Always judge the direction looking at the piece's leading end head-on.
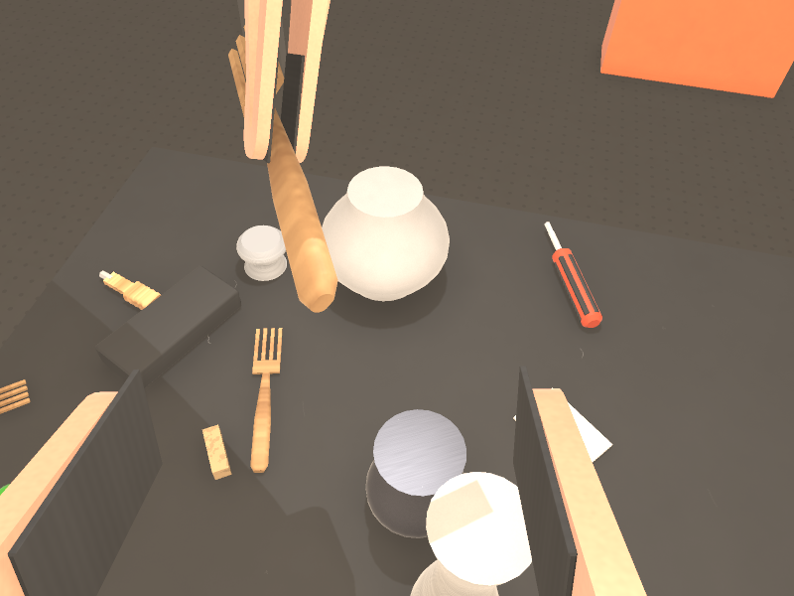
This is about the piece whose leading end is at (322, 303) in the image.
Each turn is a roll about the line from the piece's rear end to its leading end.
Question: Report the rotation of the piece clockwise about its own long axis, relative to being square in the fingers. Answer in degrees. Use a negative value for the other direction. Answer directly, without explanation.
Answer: 18
